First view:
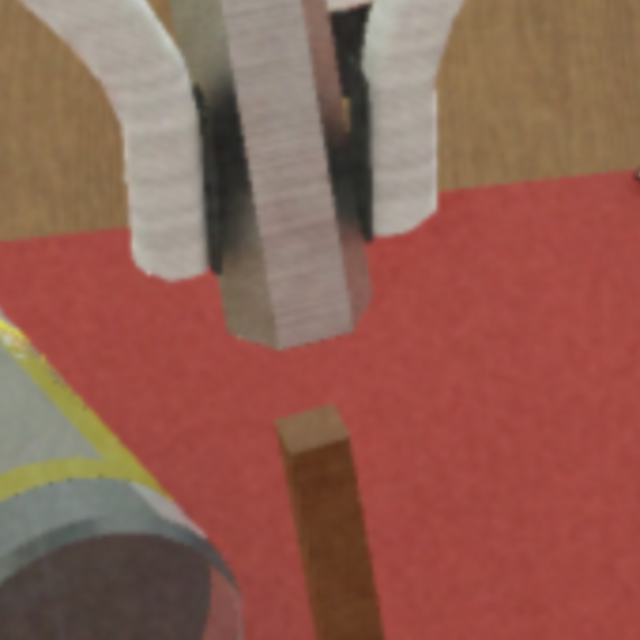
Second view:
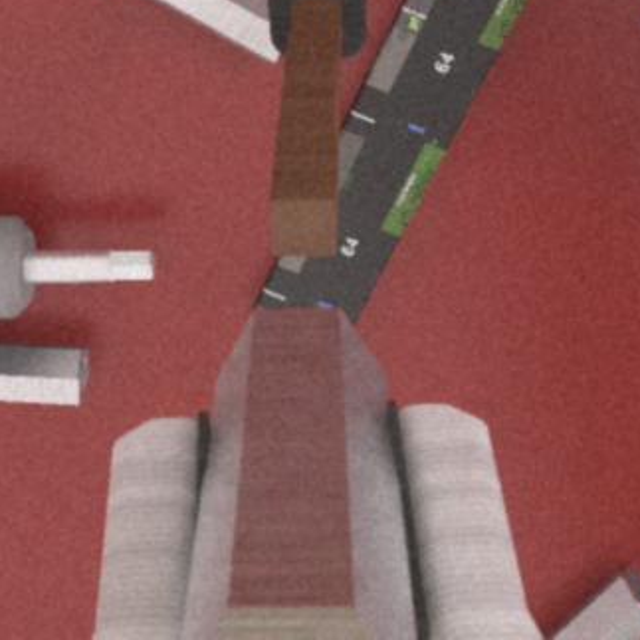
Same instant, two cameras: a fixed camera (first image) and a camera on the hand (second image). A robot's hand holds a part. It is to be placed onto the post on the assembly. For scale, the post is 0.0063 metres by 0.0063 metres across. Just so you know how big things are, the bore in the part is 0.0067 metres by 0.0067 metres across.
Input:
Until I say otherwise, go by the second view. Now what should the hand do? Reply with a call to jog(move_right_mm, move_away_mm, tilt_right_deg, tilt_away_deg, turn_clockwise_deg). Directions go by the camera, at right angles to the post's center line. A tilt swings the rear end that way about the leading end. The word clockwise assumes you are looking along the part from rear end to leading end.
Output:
jog(-0.7, -4.2, -1, 10, 0)

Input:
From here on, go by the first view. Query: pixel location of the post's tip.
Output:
(312, 428)

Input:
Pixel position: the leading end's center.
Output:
(301, 318)

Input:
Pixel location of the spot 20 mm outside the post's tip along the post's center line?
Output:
(283, 268)

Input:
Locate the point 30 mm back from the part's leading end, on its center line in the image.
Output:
(254, 36)

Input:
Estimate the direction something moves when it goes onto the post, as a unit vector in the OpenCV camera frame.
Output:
[0.07, 0.83, 0.55]

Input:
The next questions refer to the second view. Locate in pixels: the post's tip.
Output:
(302, 228)

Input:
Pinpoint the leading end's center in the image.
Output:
(300, 375)

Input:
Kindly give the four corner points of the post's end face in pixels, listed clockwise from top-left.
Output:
(268, 201), (333, 199), (337, 255), (272, 256)

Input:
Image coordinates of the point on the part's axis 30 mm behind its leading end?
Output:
(298, 605)

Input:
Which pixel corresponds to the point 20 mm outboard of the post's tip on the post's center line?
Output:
(294, 358)

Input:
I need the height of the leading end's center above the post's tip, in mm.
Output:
17 mm

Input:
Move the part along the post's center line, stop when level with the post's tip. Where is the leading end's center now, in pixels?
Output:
(307, 265)

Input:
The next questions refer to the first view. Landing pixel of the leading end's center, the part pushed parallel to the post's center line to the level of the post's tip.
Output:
(325, 451)
